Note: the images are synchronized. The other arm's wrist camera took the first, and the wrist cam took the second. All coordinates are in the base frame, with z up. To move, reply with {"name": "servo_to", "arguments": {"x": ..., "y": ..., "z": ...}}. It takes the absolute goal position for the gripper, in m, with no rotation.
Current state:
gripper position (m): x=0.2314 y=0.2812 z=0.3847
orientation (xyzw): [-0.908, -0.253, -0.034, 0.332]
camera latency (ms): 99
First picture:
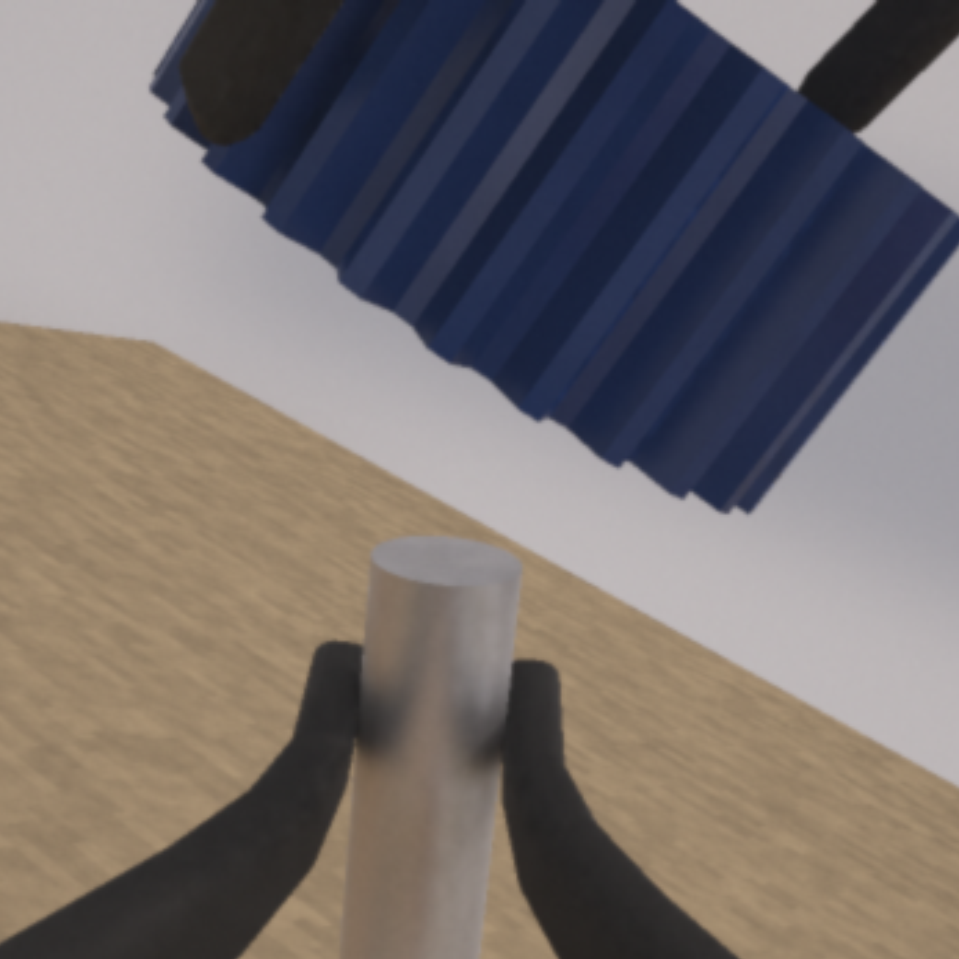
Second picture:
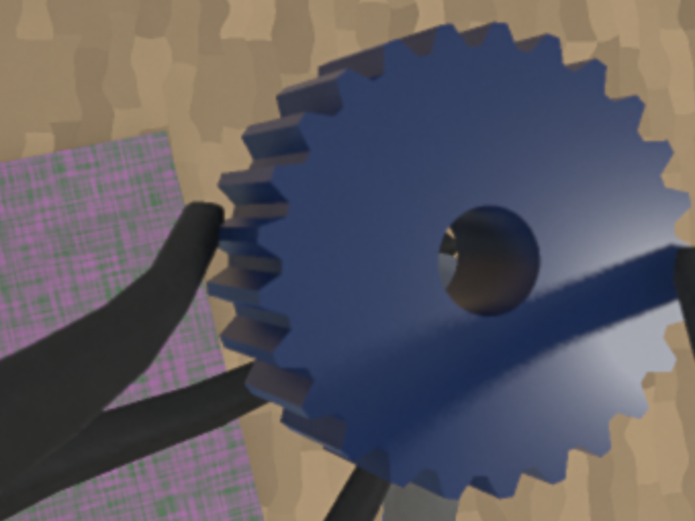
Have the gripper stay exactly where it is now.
{"name": "servo_to", "arguments": {"x": 0.2314, "y": 0.2812, "z": 0.3847}}
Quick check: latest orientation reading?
[-0.908, -0.253, -0.034, 0.332]
